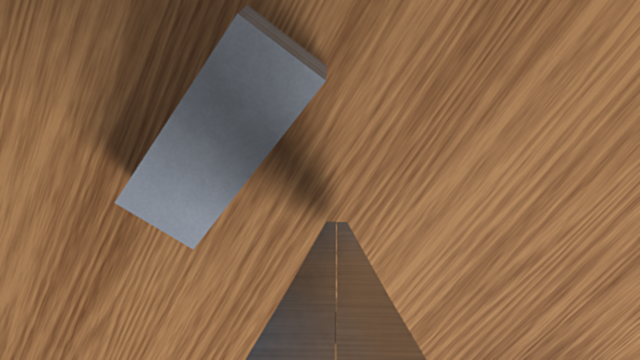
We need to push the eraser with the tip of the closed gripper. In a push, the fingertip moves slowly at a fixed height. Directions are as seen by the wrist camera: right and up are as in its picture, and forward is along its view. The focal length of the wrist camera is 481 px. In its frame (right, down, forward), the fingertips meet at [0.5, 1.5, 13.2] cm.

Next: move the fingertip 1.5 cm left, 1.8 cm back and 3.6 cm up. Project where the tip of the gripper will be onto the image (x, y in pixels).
[274, 90]

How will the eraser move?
It slides, and turns counterclockwise by about 20° (seen from above).
